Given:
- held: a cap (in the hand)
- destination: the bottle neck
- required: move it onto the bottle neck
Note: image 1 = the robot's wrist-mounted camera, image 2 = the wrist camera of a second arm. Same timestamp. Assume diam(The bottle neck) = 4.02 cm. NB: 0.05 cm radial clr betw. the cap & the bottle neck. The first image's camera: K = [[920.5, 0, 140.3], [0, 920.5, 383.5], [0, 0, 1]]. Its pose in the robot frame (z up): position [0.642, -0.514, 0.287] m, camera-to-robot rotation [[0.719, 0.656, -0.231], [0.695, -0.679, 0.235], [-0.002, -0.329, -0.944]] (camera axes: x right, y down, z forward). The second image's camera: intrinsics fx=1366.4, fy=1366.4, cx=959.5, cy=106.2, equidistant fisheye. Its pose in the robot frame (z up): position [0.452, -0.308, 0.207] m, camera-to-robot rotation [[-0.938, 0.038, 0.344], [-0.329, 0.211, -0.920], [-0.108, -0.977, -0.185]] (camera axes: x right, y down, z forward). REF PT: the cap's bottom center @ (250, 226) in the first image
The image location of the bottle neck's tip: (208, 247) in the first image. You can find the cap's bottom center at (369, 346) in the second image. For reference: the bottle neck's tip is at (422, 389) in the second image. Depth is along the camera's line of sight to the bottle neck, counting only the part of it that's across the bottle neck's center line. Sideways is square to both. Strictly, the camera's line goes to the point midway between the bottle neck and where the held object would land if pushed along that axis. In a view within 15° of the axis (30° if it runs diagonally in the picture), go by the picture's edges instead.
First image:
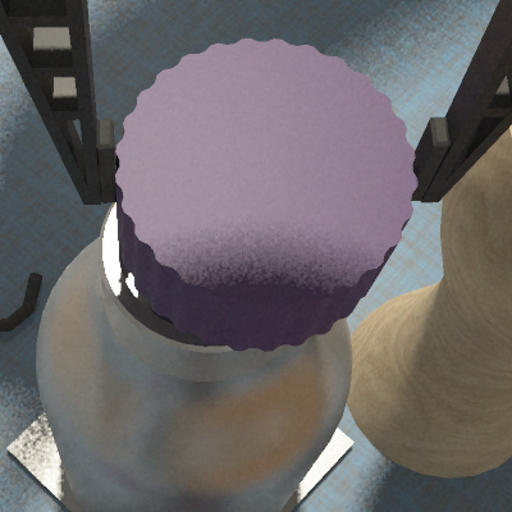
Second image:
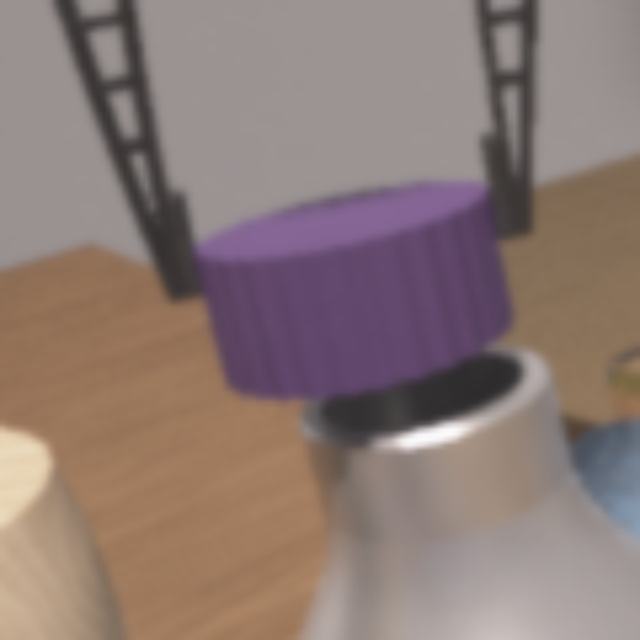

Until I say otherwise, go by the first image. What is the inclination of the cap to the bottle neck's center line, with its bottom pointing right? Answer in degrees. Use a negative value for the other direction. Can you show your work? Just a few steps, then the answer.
Bottom at (250, 226)
20 mm back along its center line: (266, 165)
If it were straight, that would be at (264, 161)
The difference has a component of 2.3 px right
At about 6.6 px/mm, that's 2.3 / 6.6 = 0.3 mm
Its top leans asin(0.3 / 20) = 1° that way, so its bottom points left
Final answer: -1
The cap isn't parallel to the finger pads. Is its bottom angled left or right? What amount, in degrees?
left, 1°
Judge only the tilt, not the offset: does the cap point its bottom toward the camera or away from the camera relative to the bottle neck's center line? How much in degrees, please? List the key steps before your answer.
Bottom at (250, 226)
20 mm back along its center line: (266, 165)
If it were straight, that would be at (264, 161)
The difference has a component of 3.7 px toward the camera
At about 5.67 px/mm, that's 3.7 / 5.67 = 0.7 mm
Its top leans asin(0.7 / 20) = 2° that way, so its bottom points away from the camera
Final answer: away, 2°
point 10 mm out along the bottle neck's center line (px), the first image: (212, 220)
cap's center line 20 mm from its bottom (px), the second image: (340, 217)
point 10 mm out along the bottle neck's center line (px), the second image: (408, 327)
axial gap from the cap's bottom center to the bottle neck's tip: 8.2 mm
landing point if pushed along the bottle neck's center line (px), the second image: (381, 397)
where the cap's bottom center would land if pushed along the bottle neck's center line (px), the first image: (245, 248)
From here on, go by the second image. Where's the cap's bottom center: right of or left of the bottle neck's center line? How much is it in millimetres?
left, 6.6 mm
